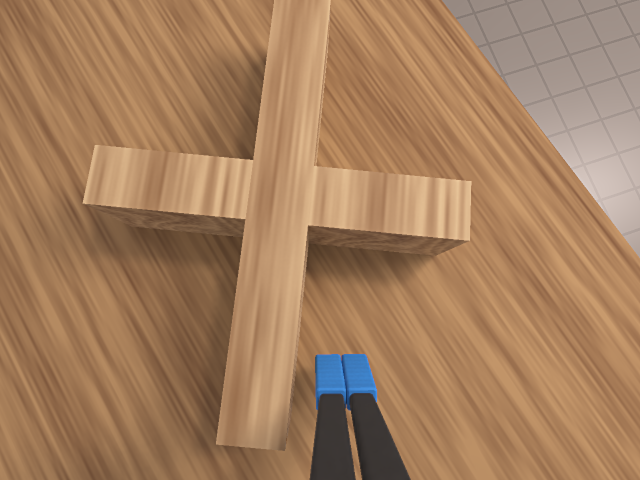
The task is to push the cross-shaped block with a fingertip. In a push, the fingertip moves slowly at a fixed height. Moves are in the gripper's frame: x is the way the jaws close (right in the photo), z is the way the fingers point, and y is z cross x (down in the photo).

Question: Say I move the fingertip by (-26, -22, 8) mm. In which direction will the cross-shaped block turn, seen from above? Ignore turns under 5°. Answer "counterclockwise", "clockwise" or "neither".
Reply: clockwise

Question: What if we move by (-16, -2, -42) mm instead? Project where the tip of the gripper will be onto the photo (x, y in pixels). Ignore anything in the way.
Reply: (284, 441)

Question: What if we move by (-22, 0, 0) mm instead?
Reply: (274, 363)

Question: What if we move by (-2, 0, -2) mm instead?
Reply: (336, 366)

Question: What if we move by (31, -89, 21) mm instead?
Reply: (425, 103)

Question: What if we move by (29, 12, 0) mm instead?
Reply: (422, 396)
